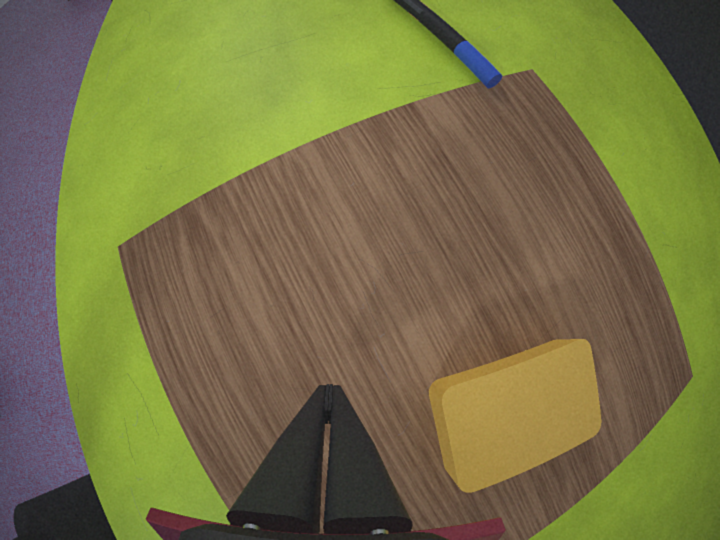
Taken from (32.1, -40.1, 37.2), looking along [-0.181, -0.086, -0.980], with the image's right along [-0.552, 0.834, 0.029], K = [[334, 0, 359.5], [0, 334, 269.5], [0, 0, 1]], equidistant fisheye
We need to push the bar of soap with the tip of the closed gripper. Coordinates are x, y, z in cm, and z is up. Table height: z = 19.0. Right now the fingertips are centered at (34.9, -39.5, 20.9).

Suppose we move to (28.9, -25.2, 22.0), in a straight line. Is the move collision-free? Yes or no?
No
